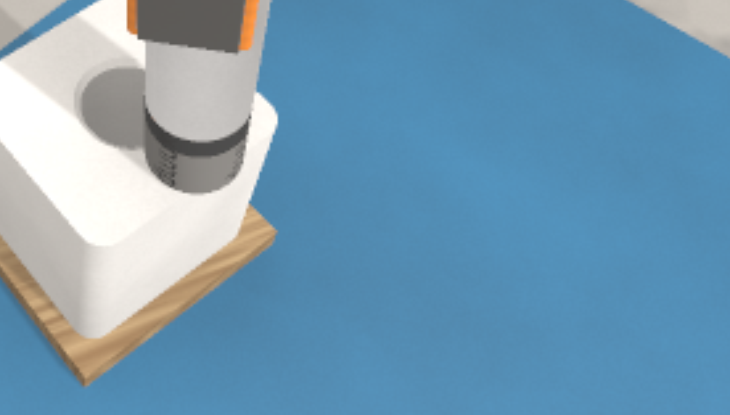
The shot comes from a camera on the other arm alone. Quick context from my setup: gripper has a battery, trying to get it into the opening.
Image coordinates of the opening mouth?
(129, 102)

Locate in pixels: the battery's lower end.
(193, 151)

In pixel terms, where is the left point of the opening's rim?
(81, 92)

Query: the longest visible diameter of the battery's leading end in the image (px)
100 px

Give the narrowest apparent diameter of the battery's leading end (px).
84 px

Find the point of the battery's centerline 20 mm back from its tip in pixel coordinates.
(198, 92)

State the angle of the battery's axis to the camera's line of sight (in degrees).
30°

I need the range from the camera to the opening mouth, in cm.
19.1 cm

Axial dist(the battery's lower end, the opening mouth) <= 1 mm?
yes

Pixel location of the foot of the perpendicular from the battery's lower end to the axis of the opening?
(129, 99)

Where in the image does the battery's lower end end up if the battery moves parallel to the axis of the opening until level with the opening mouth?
(193, 153)

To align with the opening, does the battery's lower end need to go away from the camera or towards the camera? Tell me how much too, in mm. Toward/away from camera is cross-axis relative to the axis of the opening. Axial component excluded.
away, 8.7 mm

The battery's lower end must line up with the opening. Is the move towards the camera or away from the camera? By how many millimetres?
away, 8.7 mm

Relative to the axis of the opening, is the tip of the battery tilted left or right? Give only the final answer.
right

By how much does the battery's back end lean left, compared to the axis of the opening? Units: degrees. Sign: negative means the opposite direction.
4
